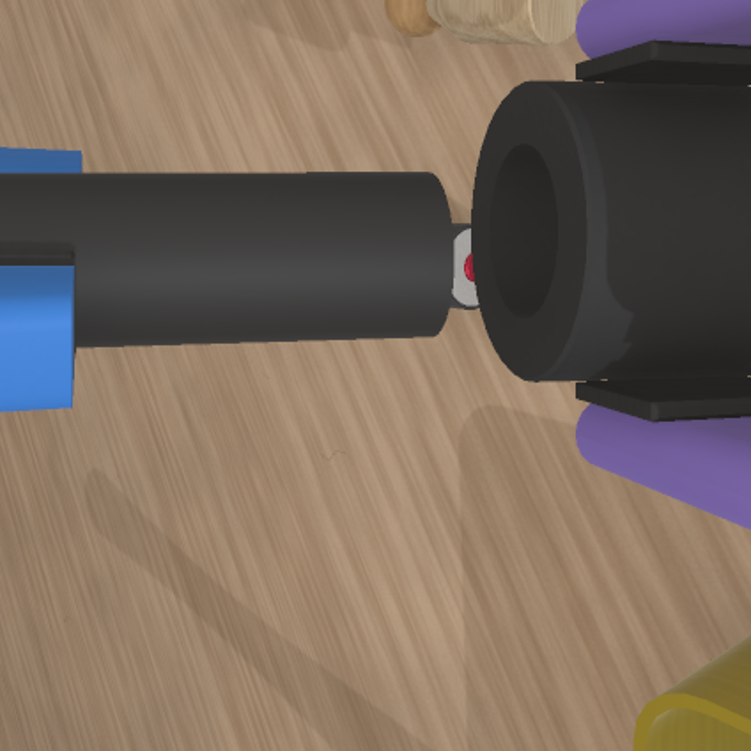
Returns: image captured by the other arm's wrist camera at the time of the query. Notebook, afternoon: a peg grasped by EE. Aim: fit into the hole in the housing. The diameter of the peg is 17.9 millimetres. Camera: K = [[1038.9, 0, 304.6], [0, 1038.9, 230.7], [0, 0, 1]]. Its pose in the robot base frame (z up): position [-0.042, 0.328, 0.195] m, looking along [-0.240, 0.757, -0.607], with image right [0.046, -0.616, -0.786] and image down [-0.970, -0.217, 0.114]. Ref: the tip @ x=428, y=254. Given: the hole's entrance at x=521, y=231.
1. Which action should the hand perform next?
Move the peg 2.5 mm up in the image and 2.7 mm towards the camera. Then guide it straight in.
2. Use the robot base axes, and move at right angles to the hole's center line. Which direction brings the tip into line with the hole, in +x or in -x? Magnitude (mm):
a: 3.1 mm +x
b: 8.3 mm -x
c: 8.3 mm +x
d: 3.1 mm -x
a
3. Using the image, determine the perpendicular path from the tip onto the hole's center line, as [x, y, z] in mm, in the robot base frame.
[3.1, -1.7, 0.9]
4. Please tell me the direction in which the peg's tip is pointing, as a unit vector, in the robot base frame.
[0.01, -0.47, -0.88]
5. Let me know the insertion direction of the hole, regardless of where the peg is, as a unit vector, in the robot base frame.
[0.00, -0.46, -0.89]
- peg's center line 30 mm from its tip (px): x=148, y=259
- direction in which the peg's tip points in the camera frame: [0.98, -0.01, 0.17]
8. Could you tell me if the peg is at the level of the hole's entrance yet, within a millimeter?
no
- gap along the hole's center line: 9.5 mm
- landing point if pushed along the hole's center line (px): x=511, y=254
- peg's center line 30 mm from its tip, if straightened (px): x=148, y=255
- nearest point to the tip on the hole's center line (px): x=436, y=231
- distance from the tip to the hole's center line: 3.6 mm
